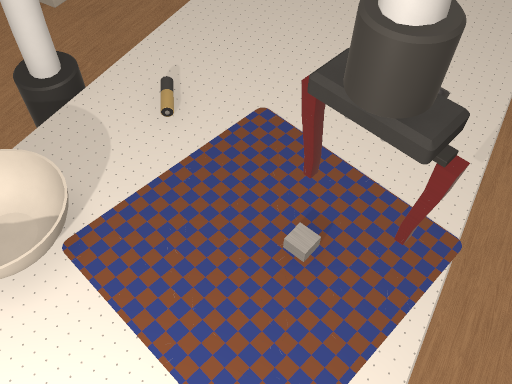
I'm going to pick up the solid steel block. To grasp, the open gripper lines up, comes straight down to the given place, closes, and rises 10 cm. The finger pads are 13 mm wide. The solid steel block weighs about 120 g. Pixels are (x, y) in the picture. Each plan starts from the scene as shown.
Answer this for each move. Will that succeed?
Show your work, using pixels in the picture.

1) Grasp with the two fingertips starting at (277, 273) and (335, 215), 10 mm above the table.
Way in: clear.
The fingers overlap it by 8 mm from their tips.
Width at the pads: 28 mm
Once gripped, the pads press on it head-on.
Weight: about 120 g
Center of mass: (301, 242), 6 mm horizontally from the middle of where it's gripped
The pads can hold that.
Answer: Yes.

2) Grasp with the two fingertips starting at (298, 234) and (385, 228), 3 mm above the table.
Way in: a finger hits the solid steel block at (291, 230).
Answer: No.

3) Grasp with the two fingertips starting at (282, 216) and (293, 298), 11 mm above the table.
Way in: clear.
The fingers overlap it by 7 mm from their tips.
They meet a corner or a slope.
That's too steep for friction to hold.
Answer: No.

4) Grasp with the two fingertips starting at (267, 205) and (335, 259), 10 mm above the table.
Way in: clear.
The fingers overlap it by 8 mm from their tips.
Width at the pads: 29 mm
Once gripped, the pads press on it head-on.
Weight: about 120 g
Center of mass: (301, 242), 10 mm horizontally from the middle of where it's gripped
The pads can hold that.
Answer: Yes.

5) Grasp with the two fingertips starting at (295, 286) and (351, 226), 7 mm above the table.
Way in: clear.
Between the pads: nothing. They close 7 mm to the side of it.
Answer: No.
